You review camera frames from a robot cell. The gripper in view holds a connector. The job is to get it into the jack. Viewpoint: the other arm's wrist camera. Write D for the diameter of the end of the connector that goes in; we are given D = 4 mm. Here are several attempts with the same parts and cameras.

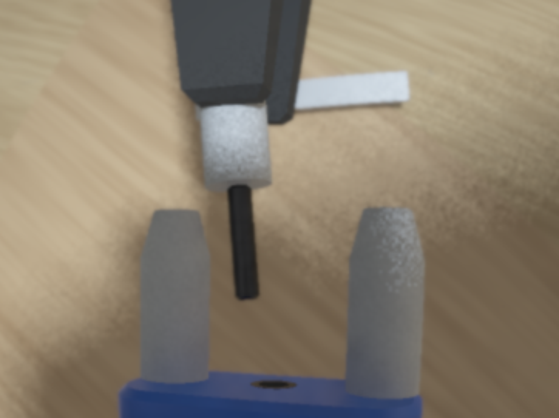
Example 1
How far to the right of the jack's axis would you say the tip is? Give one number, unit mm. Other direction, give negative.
-4.2
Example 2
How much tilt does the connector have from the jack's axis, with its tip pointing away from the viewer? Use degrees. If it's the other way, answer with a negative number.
-2
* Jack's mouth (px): (273, 384)

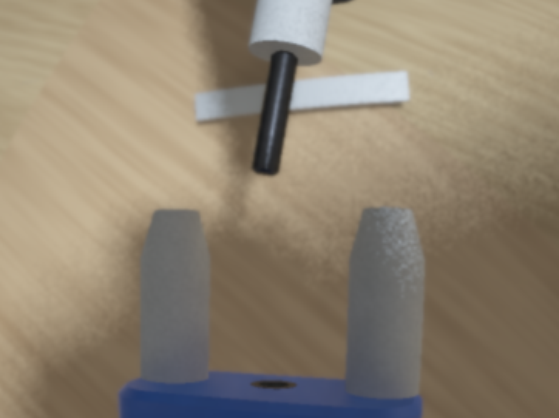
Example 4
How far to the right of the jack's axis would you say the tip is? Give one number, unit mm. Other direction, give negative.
-2.0
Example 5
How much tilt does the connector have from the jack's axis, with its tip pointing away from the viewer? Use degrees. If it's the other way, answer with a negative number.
+2
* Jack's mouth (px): (273, 384)

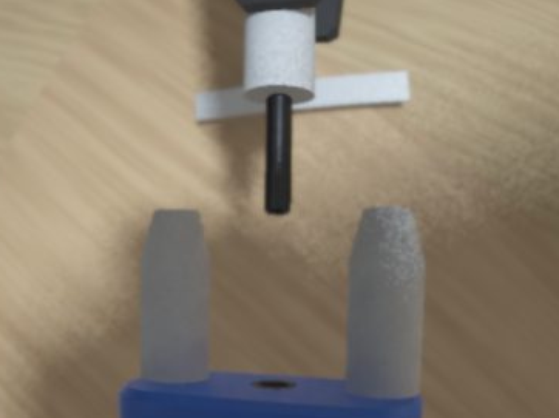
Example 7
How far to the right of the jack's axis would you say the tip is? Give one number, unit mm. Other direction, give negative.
0.0
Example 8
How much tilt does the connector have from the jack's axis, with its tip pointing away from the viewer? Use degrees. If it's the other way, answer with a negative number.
0
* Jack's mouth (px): (273, 384)

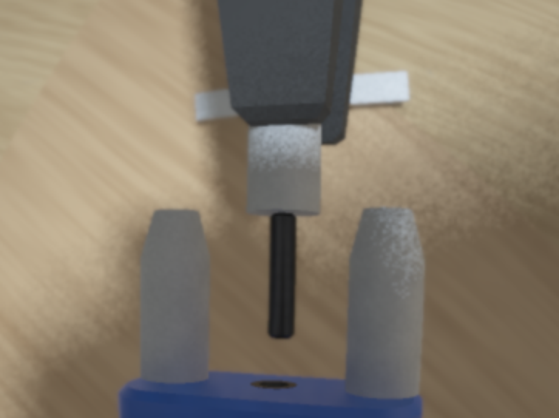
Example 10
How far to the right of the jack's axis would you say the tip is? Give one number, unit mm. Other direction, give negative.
+0.9
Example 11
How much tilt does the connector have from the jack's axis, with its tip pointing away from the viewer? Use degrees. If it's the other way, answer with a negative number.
0
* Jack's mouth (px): (273, 384)

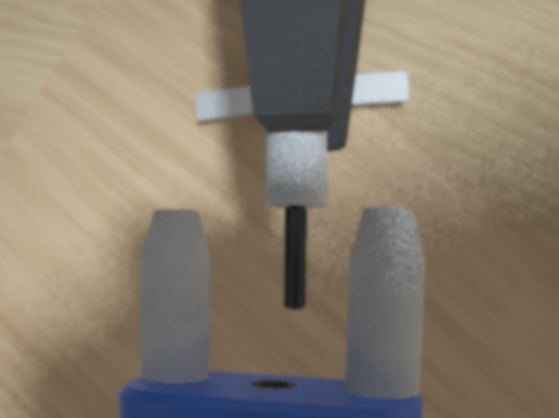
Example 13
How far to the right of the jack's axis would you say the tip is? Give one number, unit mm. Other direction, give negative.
+3.0
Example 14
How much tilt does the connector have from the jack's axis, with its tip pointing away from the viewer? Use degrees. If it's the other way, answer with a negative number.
+2
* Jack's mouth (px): (273, 384)

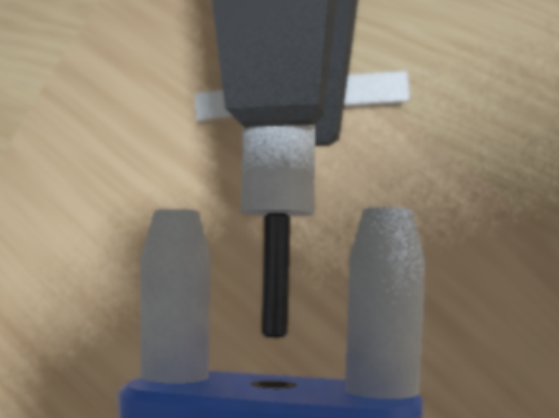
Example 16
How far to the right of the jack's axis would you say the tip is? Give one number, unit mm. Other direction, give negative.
-0.1
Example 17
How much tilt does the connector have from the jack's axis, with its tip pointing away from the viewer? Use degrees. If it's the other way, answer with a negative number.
0
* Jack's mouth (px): (273, 384)
